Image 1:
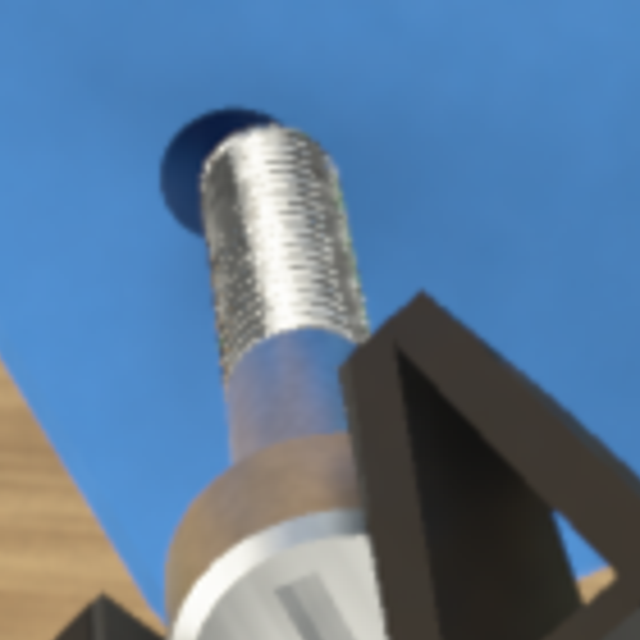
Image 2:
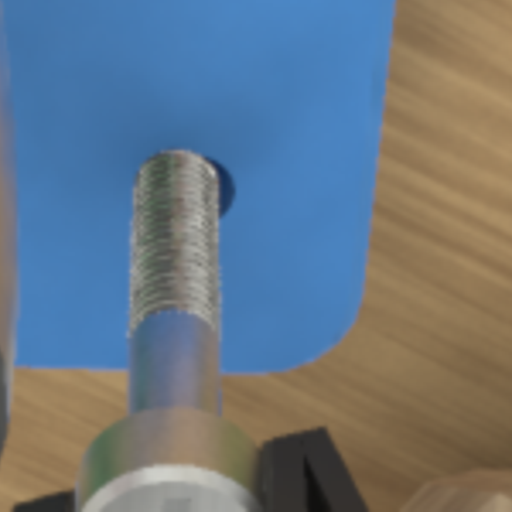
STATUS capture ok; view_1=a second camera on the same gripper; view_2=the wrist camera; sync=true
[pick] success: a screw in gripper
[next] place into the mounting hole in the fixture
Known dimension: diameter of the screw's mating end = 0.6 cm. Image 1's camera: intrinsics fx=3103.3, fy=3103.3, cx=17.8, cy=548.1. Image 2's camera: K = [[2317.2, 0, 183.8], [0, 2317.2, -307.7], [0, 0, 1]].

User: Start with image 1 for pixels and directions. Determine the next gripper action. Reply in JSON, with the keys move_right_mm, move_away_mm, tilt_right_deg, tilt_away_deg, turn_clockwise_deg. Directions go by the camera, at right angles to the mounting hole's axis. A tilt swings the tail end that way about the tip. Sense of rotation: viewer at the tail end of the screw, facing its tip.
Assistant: {"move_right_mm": -1.5, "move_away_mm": -0.4, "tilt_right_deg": -2, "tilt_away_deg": -1, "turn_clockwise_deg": 0}
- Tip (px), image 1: (269, 186)
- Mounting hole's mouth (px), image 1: (233, 176)
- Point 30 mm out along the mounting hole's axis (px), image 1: (253, 545)
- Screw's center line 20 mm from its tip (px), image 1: (306, 419)
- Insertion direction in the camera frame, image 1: [0.04, -0.52, 0.85]
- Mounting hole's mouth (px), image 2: (191, 192)
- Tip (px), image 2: (175, 182)
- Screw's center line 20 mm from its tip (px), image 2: (174, 364)
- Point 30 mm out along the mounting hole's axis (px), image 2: (206, 494)
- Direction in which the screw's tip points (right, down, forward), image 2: [0.00, -0.38, 0.93]
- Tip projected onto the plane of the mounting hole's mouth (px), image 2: (175, 180)
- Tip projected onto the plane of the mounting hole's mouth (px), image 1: (269, 183)
